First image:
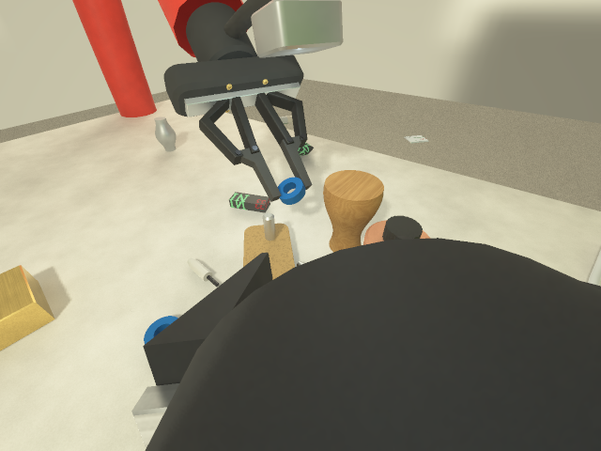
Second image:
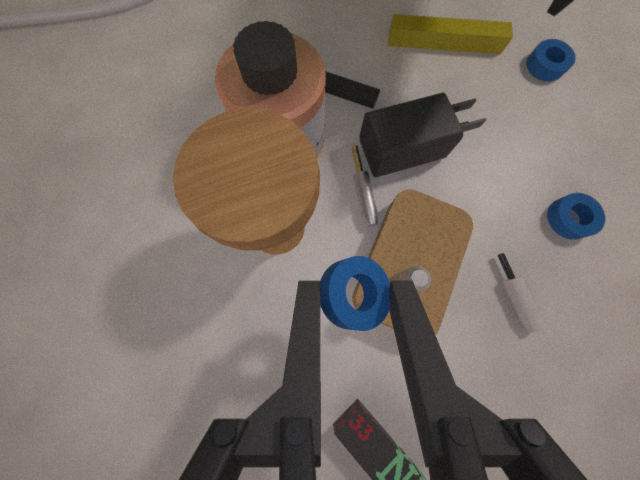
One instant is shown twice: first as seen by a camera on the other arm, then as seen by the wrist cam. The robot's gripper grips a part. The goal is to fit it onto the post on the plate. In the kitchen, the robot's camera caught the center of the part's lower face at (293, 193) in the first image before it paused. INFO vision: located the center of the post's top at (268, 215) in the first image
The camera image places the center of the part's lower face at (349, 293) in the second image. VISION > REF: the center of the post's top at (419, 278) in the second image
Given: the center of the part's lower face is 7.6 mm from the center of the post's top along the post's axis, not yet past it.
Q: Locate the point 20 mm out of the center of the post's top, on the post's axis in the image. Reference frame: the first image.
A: (266, 195)
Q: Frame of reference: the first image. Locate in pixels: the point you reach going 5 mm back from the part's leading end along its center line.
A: (290, 190)
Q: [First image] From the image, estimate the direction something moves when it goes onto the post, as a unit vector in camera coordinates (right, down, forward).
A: [0.01, 0.76, 0.65]
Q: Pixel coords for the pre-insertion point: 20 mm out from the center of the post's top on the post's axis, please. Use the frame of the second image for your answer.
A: (441, 272)
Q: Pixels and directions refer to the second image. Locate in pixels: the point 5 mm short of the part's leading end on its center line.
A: (356, 292)
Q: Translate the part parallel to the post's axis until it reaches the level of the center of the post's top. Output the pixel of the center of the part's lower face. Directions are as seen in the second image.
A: (347, 294)
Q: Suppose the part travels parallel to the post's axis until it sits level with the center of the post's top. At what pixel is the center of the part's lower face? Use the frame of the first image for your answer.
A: (293, 200)
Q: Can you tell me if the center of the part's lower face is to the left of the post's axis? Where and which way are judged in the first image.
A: no
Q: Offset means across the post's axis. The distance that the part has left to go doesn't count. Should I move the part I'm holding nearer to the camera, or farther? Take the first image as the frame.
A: I should move it nearer.
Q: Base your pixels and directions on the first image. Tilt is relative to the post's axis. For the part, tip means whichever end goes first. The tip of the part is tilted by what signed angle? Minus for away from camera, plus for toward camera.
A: -13°
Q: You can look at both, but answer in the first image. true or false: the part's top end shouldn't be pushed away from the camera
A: false
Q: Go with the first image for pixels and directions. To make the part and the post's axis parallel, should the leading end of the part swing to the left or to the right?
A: left
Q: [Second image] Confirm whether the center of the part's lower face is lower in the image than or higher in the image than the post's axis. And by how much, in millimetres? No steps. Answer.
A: lower, 6.2 mm
